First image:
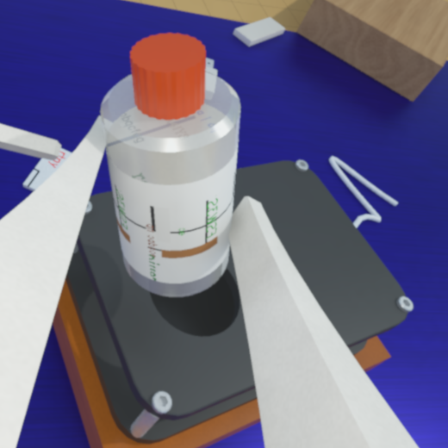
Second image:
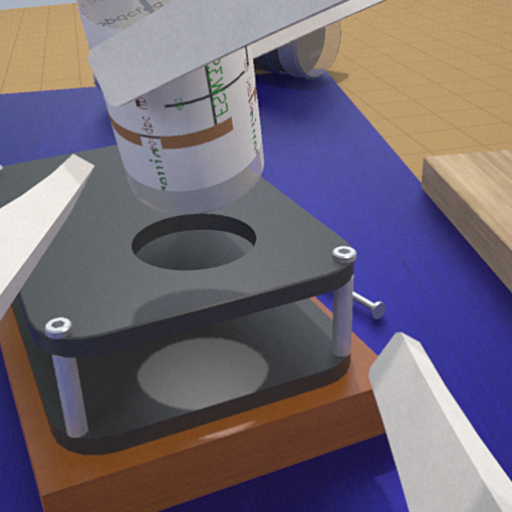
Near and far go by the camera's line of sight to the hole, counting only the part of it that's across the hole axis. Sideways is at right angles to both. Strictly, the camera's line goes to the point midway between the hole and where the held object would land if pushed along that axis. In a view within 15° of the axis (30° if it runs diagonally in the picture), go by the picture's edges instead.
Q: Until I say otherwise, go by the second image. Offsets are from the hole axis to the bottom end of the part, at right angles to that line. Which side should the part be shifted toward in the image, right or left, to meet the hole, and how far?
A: Left, 2 mm
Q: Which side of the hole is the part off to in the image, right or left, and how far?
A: Right, 2 mm
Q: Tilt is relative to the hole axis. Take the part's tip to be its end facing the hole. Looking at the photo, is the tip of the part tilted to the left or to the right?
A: To the right.
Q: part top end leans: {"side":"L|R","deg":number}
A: {"side":"L","deg":6}
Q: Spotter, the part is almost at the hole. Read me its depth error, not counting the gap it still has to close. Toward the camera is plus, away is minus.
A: +15 mm
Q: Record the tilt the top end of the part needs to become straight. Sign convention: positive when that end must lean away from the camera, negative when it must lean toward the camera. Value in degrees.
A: 18°
